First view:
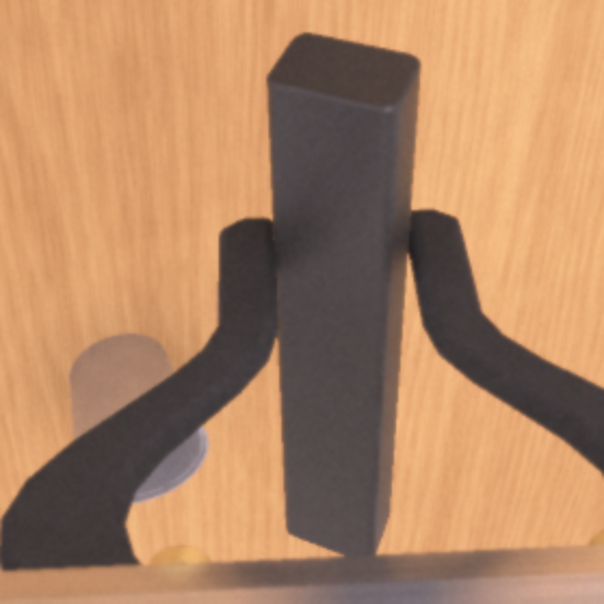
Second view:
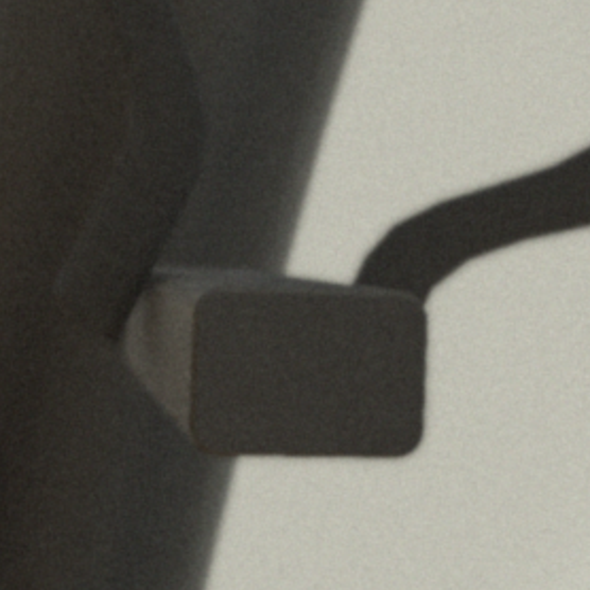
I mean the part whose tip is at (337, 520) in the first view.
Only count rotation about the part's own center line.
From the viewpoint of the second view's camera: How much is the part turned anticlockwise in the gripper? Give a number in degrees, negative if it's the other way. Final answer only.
+24
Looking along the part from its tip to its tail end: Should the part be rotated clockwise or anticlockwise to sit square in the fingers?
clockwise
